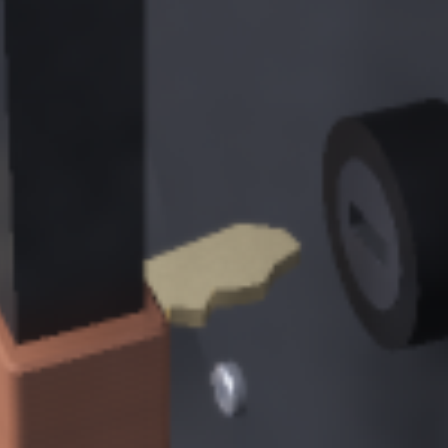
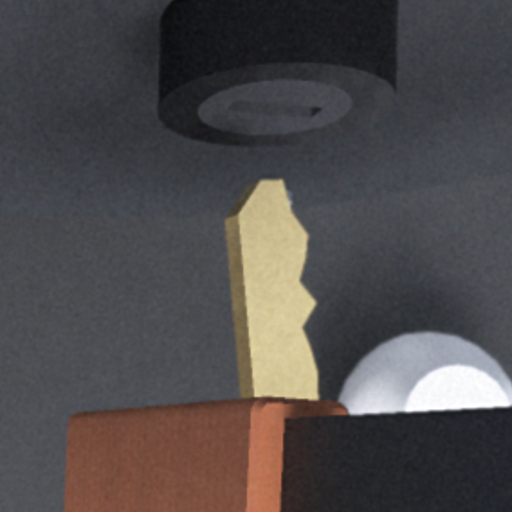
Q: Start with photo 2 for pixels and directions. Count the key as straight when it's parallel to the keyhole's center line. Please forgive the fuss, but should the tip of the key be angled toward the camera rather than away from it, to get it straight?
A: No
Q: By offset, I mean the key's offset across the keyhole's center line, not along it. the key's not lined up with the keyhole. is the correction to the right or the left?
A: to the right
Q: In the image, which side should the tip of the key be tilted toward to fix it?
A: Right
